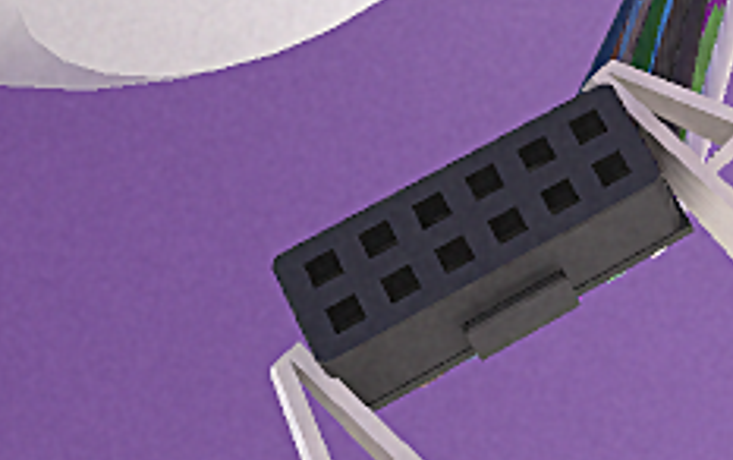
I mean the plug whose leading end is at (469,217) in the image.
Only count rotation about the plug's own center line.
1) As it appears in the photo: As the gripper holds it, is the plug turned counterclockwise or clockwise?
Clockwise
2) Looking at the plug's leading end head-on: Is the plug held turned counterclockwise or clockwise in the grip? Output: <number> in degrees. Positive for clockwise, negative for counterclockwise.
19
